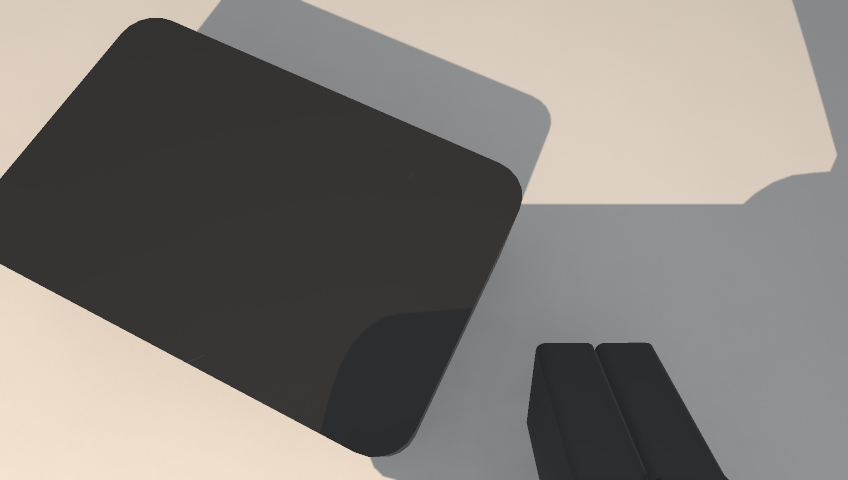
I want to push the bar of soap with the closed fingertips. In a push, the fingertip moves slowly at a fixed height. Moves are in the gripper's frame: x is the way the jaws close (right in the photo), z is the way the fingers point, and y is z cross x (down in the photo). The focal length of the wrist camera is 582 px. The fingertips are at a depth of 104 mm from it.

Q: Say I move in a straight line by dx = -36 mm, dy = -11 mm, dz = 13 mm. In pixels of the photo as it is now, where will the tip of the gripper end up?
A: [389, 295]

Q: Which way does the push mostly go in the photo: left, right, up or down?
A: left

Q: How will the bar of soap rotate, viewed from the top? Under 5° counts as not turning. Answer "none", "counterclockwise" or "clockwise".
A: none

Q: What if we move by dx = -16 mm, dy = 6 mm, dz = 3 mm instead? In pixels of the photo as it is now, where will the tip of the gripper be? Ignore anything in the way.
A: [491, 400]
